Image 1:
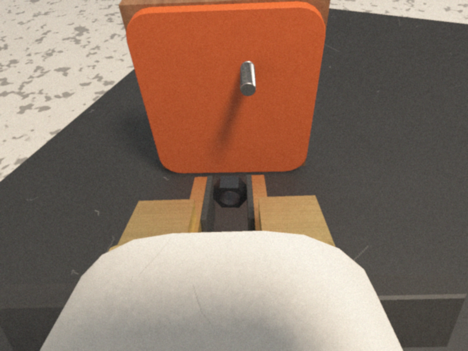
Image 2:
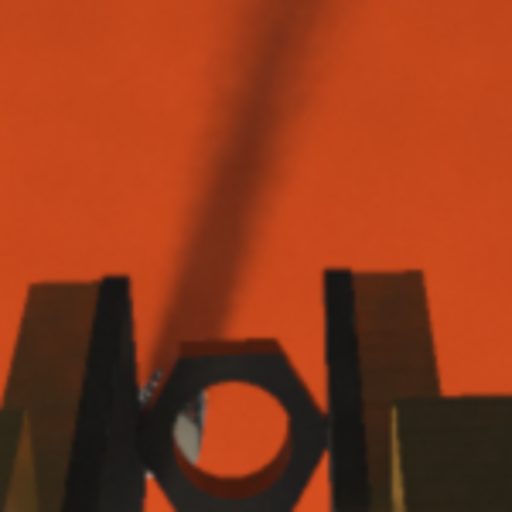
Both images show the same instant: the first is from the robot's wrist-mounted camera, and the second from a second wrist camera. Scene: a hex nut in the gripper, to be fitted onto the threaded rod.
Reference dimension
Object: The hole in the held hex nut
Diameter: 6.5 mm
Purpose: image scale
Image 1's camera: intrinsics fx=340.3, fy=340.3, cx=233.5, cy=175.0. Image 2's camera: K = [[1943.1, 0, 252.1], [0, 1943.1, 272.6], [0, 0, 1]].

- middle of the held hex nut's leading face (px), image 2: (230, 421)
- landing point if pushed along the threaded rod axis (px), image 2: (237, 311)
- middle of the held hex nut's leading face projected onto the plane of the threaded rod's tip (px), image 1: (232, 112)
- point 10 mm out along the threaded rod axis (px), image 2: (156, 475)
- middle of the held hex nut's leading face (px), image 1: (230, 185)
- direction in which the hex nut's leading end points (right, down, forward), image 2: [-0.04, -0.14, 0.99]
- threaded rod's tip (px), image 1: (248, 89)
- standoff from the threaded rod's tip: 39 mm
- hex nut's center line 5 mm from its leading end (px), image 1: (229, 197)
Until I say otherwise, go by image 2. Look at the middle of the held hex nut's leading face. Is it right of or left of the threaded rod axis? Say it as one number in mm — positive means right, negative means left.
6
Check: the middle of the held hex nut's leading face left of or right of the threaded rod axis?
right
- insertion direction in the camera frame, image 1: [0.02, -0.73, 0.68]
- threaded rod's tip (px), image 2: (163, 444)
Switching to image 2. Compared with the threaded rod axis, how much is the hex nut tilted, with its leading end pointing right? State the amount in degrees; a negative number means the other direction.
-2
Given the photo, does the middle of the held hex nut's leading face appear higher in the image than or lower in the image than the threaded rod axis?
higher
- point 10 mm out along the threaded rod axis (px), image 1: (248, 105)
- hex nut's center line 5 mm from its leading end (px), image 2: (233, 440)
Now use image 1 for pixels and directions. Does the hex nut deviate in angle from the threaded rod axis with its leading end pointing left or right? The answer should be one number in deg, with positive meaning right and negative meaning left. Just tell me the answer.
2
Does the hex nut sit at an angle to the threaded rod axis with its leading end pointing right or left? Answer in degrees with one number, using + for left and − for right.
-2
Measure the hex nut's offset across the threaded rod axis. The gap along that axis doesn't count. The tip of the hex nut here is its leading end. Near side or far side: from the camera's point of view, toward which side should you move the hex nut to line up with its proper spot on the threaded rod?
Near side
